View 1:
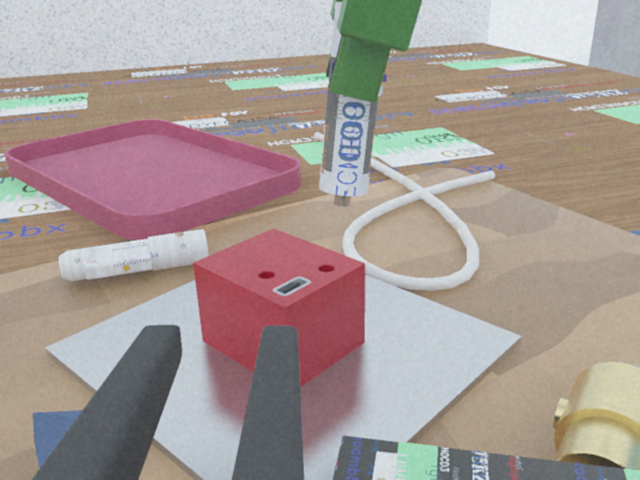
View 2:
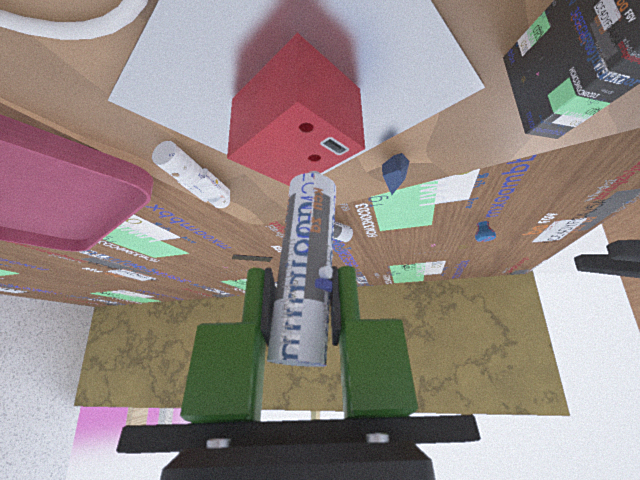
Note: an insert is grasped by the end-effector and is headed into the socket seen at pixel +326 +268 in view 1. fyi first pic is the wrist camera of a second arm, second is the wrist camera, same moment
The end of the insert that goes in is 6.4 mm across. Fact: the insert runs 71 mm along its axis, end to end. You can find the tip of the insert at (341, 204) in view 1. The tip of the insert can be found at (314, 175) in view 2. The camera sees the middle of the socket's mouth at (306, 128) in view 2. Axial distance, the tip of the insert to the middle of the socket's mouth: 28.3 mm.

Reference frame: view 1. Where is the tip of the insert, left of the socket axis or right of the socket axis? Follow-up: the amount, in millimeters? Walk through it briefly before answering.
Tip at (341, 204), socket at (326, 268)
Gap along the axis ≈ 28.3 mm
Pushed straight in, it lands at (342, 270)
Its miss has a component of 16.1 px right
Scale that way ≈ 2.51 px/mm
Offset = 16.1 / 2.51 = 6.4 mm
So: 6.4 mm right
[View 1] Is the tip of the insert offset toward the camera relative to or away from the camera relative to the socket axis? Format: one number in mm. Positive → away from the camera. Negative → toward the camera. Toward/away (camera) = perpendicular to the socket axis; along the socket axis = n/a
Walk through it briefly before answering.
View 1: tip at (341, 204), socket at (326, 268)
View 2: tip at (314, 175), socket at (306, 128)
Let g be the gap along the axis, d the offset away from view 1's camera, and s the offset to the right in view 1
s ≈ 6.4 mm
In view 1 it looks 23.8 mm out along the axis: 0.89 g + 0.46 d - 0.01 s = 23.8
In view 2 it looks 2.9 mm across the axis (right is positive): -1.0 d + 0.03 s = 2.9
Solving: g = 28.2 mm, d = -2.7 mm
So: -2.7
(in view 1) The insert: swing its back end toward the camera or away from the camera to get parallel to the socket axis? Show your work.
Tip at (341, 204)
30 mm back along its center line: (350, 124)
If it were straight, that would be at (341, 126)
The difference has a component of 2.1 px away from the camera
At about 0.71 px/mm, that's 2.1 / 0.71 = 3.0 mm
Its back end leans asin(3.0 / 30) = 6° that way, so its tip points toward the camera
So: Toward
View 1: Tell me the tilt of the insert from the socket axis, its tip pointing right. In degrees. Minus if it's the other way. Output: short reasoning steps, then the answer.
Tip at (341, 204)
30 mm back along its center line: (350, 124)
If it were straight, that would be at (341, 126)
The difference has a component of 9.0 px right
At about 2.79 px/mm, that's 9.0 / 2.79 = 3.2 mm
Its back end leans asin(3.2 / 30) = 6° that way, so its tip points left
So: -6
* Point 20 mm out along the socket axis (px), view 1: (325, 222)
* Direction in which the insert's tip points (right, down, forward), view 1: [-0.09, 0.94, 0.33]
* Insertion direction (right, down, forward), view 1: [0.02, 0.91, 0.42]
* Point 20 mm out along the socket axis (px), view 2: (306, 166)
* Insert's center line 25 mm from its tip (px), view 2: (309, 230)
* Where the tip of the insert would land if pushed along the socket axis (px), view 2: (312, 118)
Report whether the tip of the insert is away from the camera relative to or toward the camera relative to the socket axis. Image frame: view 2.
Toward
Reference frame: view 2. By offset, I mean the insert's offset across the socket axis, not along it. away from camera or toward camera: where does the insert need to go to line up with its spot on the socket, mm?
away from camera, 6.3 mm
